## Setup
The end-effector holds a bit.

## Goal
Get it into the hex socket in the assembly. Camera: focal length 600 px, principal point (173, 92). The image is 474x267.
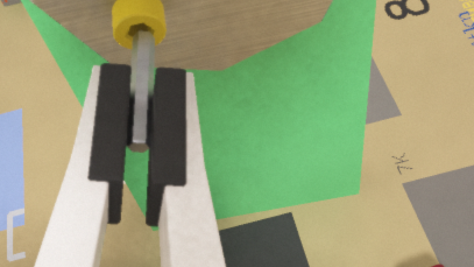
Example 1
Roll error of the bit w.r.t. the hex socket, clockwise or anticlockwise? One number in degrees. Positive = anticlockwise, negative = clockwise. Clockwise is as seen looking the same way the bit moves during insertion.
-17
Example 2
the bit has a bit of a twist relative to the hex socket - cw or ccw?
cw
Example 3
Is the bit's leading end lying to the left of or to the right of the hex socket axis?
right
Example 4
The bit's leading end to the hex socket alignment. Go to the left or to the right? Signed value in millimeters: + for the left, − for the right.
0.9
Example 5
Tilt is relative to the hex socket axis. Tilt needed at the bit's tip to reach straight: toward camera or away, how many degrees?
Away, 2°
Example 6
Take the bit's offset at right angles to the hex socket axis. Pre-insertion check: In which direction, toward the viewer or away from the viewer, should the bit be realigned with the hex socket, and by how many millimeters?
Toward the viewer, 0.9 mm
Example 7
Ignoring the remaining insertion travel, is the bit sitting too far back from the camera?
Yes.
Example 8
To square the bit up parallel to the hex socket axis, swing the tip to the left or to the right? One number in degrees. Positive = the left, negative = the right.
6
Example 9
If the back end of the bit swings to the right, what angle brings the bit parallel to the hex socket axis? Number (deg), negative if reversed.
6
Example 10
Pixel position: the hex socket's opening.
(139, 33)
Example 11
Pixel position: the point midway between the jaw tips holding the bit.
(141, 92)
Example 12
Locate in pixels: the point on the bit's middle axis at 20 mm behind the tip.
(140, 106)
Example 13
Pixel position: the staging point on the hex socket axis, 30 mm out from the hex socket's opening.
(148, 140)
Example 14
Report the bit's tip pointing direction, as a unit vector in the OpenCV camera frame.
[0.01, -0.81, 0.58]
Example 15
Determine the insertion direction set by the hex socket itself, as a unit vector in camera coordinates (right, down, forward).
[-0.10, -0.79, 0.61]
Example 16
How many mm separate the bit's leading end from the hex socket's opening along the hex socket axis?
0.4 mm
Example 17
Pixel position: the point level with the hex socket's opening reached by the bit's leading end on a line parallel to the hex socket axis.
(143, 35)
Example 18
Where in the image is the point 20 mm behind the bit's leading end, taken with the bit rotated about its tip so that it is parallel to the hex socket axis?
(150, 104)
